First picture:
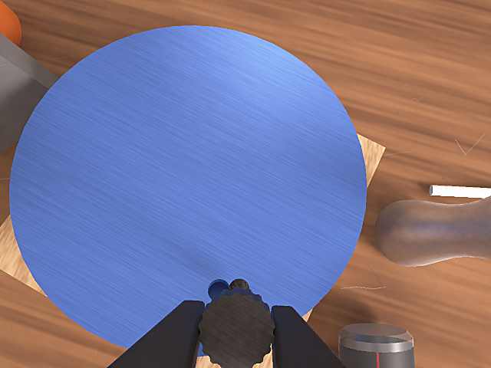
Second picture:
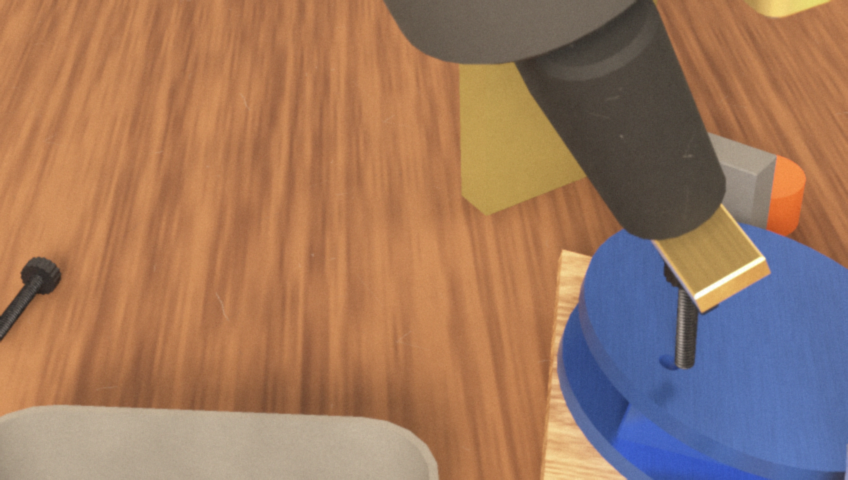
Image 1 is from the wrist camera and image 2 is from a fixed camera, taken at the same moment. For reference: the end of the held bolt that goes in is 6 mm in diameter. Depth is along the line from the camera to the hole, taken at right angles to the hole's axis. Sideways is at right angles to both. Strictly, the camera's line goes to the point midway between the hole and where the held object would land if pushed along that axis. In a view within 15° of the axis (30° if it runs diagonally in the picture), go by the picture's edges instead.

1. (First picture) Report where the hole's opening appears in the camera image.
[219, 290]
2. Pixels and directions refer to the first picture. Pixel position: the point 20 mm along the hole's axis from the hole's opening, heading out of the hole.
[219, 282]
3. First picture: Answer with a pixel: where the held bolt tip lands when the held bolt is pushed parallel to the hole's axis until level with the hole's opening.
[238, 290]
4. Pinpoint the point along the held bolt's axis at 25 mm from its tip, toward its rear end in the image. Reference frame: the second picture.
[688, 300]
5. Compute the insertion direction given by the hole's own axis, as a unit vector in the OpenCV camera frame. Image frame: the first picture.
[-0.06, 0.34, 0.94]
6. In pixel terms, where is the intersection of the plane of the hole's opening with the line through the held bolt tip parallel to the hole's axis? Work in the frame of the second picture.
[678, 376]
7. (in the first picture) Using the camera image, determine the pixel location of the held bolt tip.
[239, 288]
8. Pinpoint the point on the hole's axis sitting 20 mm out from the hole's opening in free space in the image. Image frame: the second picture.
[692, 312]
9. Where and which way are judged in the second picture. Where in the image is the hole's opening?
[669, 362]
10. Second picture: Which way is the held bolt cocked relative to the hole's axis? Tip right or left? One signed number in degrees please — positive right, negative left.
14
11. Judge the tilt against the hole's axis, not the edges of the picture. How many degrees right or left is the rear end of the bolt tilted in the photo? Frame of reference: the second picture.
14° left.
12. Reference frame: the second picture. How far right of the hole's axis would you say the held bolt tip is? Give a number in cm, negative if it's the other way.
0.4
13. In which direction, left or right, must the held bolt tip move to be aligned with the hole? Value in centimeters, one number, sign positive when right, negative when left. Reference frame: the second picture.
-0.4
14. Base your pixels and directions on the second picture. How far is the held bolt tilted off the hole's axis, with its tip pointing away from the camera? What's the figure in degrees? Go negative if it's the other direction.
10
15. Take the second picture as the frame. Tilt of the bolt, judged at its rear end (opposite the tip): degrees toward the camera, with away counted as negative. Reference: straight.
10°
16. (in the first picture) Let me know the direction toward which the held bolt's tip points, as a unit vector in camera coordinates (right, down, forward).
[0.00, 0.05, 1.00]
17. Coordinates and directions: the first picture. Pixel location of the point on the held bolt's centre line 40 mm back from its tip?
[236, 330]
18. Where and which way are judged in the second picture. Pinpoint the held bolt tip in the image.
[684, 362]
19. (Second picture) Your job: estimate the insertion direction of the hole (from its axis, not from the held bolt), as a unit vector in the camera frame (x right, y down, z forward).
[-0.21, 0.77, 0.60]
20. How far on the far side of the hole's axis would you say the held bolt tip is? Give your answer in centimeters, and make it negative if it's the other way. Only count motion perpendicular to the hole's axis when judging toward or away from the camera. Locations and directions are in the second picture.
-0.4
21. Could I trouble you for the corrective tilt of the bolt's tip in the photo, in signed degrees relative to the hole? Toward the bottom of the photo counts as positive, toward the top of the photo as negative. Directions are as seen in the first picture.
+17°
